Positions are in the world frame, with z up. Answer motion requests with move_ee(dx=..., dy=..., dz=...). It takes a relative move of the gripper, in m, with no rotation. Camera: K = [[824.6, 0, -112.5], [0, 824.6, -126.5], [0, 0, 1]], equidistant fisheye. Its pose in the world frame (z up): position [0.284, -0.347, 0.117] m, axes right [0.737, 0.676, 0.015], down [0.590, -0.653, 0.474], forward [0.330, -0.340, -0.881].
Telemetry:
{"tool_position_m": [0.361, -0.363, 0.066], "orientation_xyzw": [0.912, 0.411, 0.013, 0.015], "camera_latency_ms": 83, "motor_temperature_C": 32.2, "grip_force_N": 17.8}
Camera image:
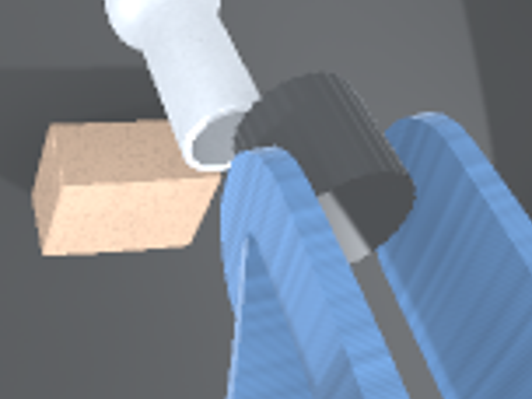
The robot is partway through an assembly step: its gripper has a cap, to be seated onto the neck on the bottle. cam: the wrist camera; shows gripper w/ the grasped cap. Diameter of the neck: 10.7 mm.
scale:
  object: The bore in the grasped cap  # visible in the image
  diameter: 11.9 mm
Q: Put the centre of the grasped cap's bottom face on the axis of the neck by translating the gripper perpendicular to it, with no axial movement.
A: move_ee(dx=-0.005, dy=-0.007, dz=0.000)
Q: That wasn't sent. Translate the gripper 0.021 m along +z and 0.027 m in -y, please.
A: move_ee(dx=0.000, dy=-0.027, dz=0.021)
